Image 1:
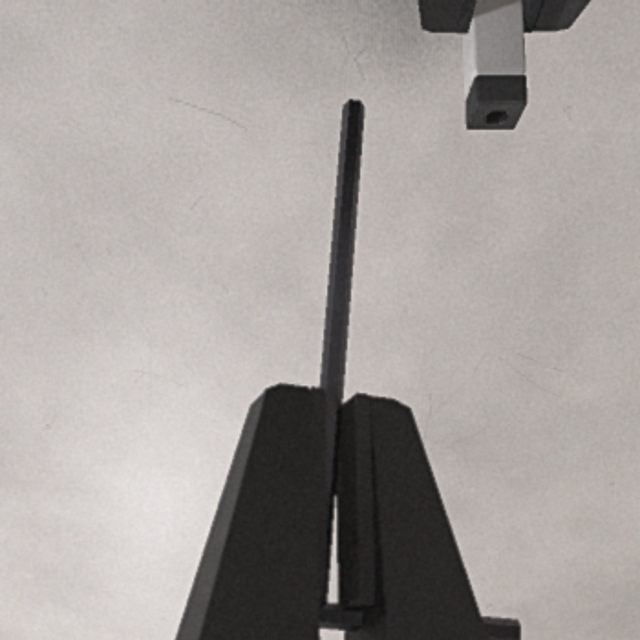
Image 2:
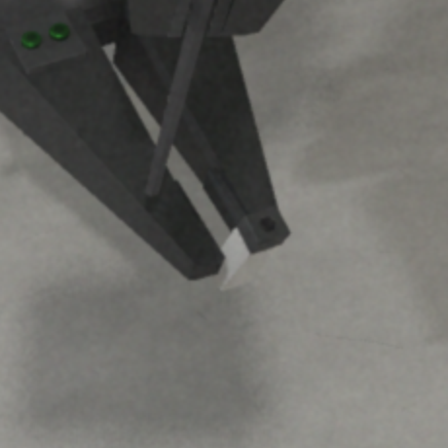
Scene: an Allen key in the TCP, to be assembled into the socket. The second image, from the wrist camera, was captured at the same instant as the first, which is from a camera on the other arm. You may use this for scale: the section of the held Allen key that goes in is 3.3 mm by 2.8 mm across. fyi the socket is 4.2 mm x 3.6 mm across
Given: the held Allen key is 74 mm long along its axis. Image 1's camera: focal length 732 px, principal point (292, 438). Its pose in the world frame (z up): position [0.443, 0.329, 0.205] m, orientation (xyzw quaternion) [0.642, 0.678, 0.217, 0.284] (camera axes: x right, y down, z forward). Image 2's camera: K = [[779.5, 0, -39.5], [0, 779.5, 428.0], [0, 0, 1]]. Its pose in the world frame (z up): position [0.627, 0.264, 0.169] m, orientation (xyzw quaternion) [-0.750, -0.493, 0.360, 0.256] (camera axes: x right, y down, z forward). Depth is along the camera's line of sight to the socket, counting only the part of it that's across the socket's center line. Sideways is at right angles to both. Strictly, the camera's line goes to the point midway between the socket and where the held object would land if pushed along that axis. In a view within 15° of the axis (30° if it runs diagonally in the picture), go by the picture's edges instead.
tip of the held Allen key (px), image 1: (354, 105)
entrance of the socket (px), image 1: (496, 117)
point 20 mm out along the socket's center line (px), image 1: (501, 232)
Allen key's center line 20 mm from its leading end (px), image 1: (344, 230)
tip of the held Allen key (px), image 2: (151, 190)
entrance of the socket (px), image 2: (268, 224)
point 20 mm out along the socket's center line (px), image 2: (308, 172)
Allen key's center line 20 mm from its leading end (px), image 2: (168, 130)
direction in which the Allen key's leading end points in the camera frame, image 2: [0.08, 0.28, 0.96]
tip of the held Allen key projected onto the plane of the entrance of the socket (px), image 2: (144, 206)
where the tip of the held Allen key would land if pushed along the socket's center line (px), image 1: (353, 65)
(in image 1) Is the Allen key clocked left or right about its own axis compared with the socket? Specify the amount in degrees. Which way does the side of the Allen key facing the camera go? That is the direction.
Unclear from this view: probably between 2° left and 29° right. I'd look again from closer, or from another side.
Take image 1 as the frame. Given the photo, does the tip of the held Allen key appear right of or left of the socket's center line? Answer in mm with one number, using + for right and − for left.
-21.4
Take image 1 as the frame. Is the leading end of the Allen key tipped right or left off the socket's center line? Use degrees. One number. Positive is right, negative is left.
4
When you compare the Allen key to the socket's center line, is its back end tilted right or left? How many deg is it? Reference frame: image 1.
4° left
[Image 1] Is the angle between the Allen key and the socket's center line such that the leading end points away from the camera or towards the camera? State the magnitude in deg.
4° away
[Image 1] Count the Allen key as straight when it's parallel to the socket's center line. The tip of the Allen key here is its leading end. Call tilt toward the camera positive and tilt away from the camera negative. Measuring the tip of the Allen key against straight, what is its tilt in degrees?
-4°
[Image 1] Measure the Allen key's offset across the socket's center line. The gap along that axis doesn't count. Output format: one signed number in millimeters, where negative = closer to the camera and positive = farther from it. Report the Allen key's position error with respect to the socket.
-17.4
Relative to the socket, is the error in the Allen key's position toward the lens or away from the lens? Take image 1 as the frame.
Toward the lens
